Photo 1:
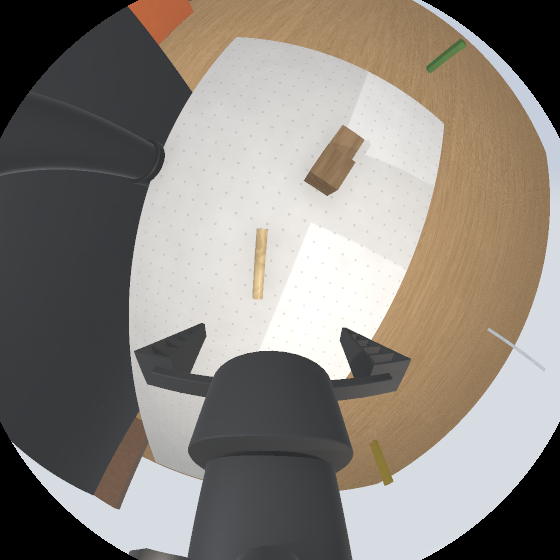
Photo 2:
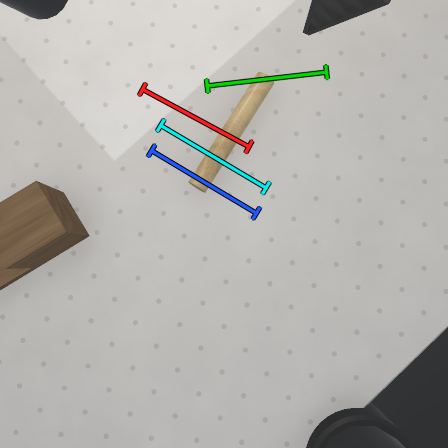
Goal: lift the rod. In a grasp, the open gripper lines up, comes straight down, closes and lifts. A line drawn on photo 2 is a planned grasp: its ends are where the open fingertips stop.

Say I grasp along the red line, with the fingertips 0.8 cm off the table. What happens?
It's held firmly, and lifts cleanly.
